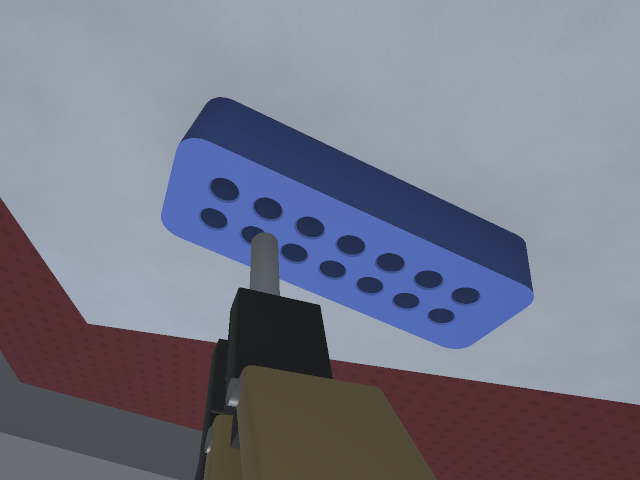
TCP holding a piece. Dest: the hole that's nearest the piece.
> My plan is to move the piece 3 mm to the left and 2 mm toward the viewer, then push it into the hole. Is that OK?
Not yet. Tilt the piece's rear end 11.6 degrees to the left and 14.6 degrees away from the viewer, pivoting on its tip. Then make that move, and slide it straight in.
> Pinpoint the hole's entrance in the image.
(267,209)
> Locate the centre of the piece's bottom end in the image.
(264,242)
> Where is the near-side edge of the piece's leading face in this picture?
(267,232)
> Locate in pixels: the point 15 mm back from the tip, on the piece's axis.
(264,269)
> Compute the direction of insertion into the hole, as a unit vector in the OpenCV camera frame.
[0.19, -0.71, 0.68]
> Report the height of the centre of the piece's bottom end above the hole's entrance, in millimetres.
13
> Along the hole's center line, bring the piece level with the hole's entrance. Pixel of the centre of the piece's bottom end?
(274,216)
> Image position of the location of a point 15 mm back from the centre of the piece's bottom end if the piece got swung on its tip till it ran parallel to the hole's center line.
(252,274)
